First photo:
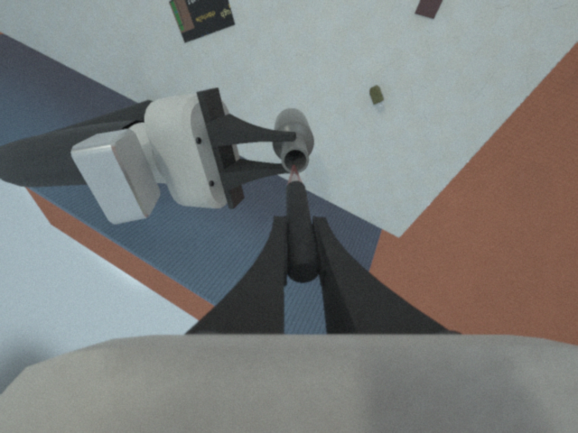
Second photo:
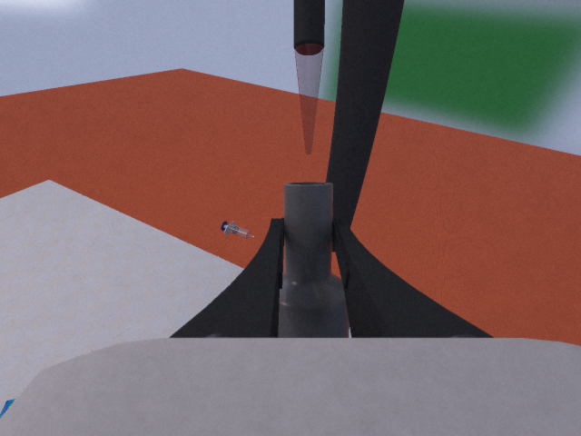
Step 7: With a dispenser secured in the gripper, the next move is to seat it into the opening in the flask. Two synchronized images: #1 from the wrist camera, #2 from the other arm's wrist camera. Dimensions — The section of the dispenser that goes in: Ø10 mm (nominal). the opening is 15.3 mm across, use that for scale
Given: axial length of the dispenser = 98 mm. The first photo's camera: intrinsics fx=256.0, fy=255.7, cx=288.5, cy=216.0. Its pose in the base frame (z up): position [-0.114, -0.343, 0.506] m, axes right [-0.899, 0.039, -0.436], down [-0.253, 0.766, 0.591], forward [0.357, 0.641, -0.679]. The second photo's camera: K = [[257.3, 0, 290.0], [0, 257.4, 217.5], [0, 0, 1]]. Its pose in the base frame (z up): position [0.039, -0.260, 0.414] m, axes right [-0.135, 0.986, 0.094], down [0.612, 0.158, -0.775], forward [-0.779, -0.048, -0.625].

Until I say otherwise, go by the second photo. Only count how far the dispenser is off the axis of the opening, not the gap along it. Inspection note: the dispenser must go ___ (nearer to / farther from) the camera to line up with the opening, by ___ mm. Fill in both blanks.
Farther from, 1.4 mm

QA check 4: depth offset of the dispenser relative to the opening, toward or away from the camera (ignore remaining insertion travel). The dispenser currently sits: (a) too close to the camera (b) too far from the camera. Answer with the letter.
a

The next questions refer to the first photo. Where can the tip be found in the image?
[293, 166]

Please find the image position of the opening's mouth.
[295, 160]

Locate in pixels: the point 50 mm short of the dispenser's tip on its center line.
[296, 202]

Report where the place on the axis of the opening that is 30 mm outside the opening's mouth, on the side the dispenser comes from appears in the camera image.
[297, 177]

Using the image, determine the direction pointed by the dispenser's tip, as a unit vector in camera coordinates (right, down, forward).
[-0.02, -0.52, 0.86]

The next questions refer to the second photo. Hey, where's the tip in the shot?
[308, 154]

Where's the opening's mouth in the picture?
[308, 183]

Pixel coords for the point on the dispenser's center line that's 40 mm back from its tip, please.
[309, 33]

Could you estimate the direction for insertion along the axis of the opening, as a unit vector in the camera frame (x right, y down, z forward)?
[0.01, 0.98, 0.19]

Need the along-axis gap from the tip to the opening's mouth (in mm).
10.8 mm

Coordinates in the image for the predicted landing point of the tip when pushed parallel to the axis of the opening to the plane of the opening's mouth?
[308, 183]

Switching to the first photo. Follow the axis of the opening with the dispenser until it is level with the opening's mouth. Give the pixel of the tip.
[293, 160]
